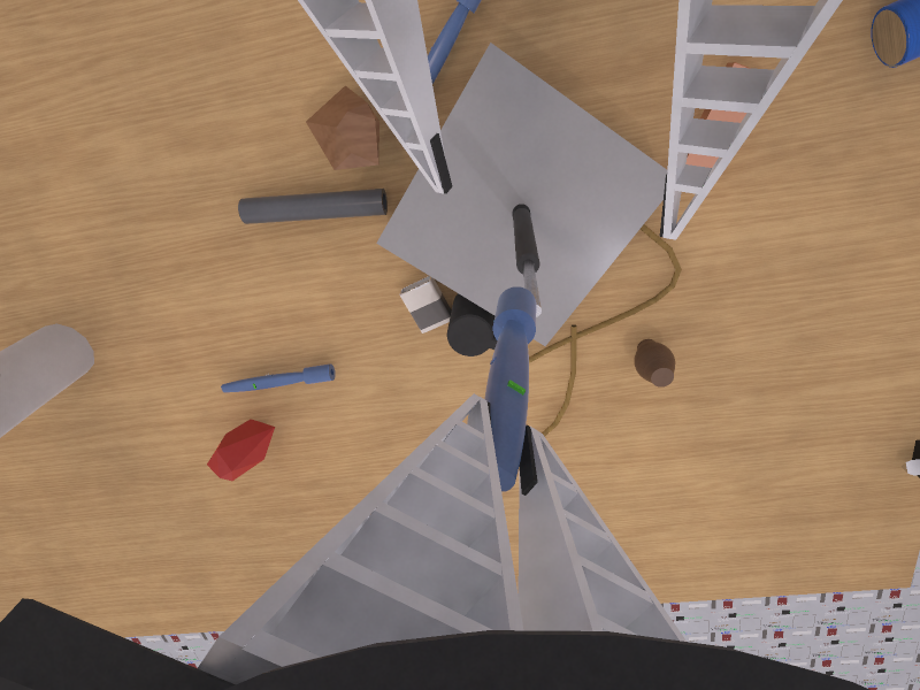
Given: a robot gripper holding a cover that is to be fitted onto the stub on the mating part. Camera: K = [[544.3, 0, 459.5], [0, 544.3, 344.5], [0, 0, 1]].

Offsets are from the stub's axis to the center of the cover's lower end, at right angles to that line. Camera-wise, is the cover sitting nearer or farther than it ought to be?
nearer
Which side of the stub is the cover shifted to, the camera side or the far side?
The camera side, 3.5 mm.
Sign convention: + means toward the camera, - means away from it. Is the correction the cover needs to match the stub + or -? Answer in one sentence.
The correction is -.
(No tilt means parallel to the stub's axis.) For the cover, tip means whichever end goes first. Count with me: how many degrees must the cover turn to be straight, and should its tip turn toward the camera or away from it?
2 degrees, toward the camera.
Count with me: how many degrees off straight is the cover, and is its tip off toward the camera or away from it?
2 degrees, away from the camera.
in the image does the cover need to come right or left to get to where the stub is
right
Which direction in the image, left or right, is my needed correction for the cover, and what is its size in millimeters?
Right, 5.8 mm
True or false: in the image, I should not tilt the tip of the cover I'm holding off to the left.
False
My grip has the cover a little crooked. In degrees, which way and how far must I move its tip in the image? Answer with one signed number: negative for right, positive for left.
3°
